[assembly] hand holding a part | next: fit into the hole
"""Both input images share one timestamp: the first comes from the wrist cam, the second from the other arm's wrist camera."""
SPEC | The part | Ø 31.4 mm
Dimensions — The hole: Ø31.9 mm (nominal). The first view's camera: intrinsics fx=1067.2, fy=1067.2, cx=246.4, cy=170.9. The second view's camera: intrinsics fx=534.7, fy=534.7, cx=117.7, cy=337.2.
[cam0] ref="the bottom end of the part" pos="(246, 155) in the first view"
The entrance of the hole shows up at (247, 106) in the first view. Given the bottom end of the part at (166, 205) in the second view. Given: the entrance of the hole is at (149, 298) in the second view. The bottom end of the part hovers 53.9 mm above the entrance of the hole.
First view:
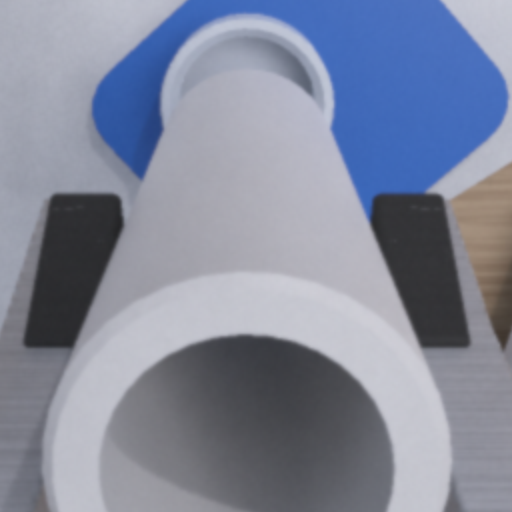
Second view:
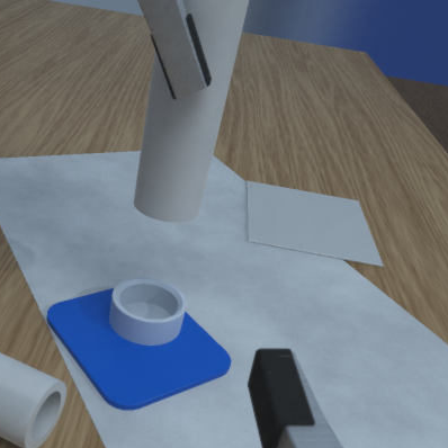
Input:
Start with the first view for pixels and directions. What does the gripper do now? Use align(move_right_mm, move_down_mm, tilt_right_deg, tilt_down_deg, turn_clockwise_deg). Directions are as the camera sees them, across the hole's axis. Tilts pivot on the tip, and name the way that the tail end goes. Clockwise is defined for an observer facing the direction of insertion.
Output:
align(0.0, 0.0, 0, 0, 0)
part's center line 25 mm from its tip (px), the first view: (246, 187)
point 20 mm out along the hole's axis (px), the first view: (247, 121)
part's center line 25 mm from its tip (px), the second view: (176, 153)
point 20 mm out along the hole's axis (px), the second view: (155, 266)
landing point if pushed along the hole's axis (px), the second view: (149, 298)
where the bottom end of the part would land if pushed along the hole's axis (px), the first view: (246, 106)
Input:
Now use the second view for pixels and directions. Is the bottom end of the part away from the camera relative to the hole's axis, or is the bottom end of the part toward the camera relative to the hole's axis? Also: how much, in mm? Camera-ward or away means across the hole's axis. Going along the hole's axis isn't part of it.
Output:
0.0 mm
